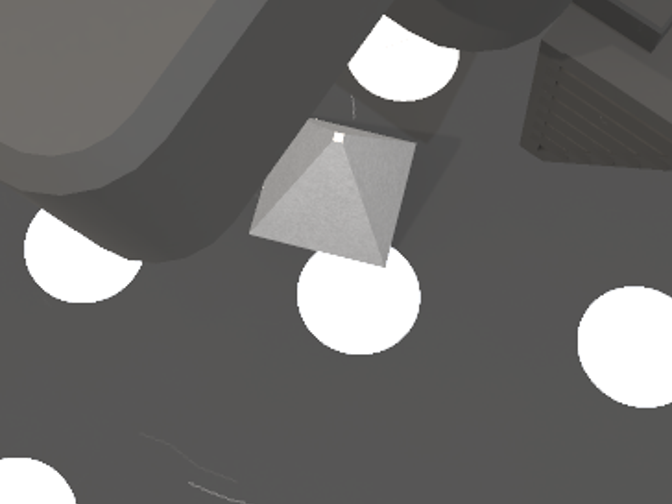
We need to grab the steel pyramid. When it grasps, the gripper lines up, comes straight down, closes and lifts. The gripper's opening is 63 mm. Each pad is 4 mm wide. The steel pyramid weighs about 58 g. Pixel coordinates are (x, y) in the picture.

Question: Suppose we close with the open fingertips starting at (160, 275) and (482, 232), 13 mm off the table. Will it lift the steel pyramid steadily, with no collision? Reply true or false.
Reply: false
